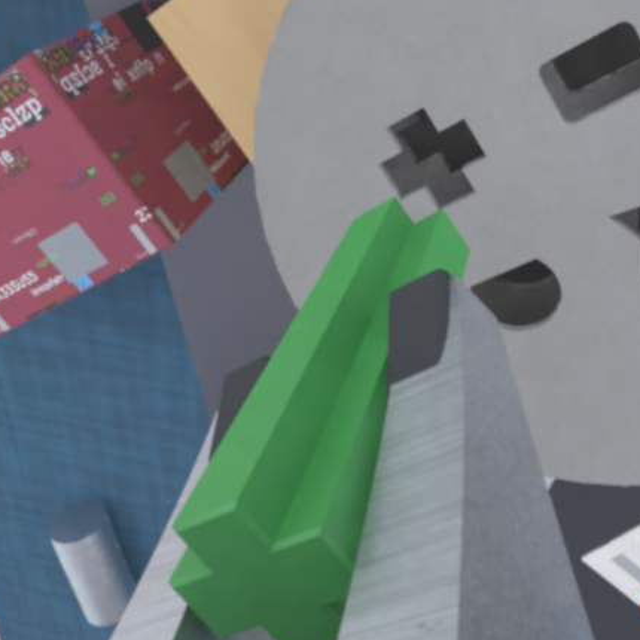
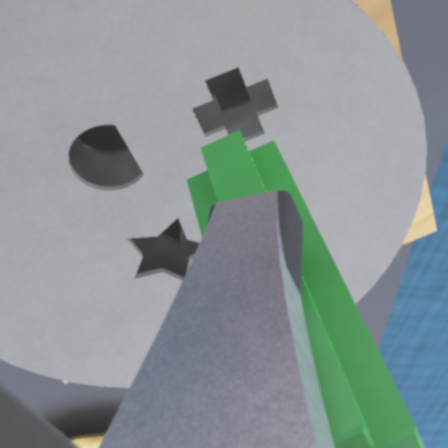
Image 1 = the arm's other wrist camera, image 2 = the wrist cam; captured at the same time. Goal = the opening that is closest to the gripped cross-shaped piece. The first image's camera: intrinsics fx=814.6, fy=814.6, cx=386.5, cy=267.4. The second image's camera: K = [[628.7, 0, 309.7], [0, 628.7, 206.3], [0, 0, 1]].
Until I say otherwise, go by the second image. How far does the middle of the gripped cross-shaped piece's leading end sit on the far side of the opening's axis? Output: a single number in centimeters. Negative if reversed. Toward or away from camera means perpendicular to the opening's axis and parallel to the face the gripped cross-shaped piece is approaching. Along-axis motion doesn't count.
-0.11
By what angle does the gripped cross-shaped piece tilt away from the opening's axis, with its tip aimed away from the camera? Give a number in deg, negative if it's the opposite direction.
-1
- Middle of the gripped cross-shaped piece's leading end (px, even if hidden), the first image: (407, 253)
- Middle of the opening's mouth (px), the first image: (431, 160)
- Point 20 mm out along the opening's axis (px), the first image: (406, 216)
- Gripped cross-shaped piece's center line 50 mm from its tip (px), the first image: (297, 516)
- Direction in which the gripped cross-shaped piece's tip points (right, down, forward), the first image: [0.21, -0.47, 0.86]
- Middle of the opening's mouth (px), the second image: (236, 108)
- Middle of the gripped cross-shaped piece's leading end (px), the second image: (237, 173)
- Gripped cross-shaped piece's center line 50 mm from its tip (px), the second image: (329, 414)
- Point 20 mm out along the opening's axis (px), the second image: (255, 159)
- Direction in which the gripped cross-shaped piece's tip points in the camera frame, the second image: [-0.30, -0.59, 0.75]
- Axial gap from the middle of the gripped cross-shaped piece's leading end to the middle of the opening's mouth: 2.36 cm
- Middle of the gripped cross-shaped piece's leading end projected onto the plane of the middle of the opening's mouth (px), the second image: (216, 109)
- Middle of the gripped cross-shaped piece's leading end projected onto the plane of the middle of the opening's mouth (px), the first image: (436, 183)
